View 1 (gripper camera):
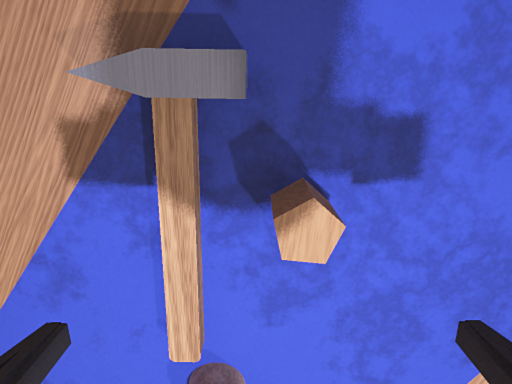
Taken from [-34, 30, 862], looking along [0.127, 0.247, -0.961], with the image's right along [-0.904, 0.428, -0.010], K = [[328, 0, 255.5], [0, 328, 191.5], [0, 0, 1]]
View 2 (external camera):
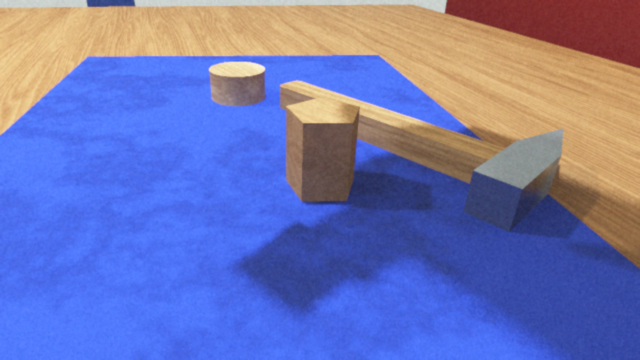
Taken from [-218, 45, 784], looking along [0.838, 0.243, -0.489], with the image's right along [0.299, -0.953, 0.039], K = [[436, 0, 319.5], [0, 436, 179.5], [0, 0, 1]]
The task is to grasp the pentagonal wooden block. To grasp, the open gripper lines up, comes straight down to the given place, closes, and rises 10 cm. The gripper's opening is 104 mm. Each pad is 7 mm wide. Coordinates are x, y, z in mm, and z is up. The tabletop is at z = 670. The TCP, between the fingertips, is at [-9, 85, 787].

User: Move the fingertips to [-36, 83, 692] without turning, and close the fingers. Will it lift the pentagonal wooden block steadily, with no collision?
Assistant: No

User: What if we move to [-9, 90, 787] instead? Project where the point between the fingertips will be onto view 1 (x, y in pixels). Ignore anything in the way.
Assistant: [269, 346]

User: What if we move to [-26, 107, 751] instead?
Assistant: [325, 295]

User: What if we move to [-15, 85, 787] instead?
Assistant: [279, 324]

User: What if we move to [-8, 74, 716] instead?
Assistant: [248, 210]
